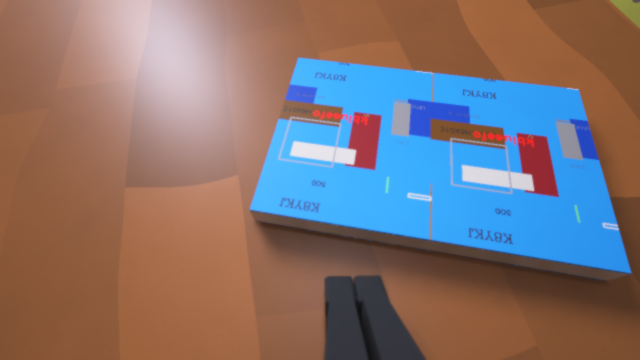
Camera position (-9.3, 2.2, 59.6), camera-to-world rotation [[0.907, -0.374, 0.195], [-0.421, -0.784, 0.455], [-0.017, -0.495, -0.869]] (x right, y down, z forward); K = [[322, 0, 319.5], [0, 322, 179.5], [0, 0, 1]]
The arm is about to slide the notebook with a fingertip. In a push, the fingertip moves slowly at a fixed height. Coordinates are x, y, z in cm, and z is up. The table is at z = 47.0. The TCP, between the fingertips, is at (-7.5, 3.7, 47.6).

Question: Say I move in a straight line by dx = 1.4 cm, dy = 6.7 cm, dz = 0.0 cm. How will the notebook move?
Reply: It slides, and turns clockwise by about 30° (seen from above).

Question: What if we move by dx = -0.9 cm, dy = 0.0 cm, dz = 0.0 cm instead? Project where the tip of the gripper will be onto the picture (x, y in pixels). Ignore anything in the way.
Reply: (330, 305)

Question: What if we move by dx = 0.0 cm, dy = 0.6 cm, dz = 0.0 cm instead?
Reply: (345, 279)
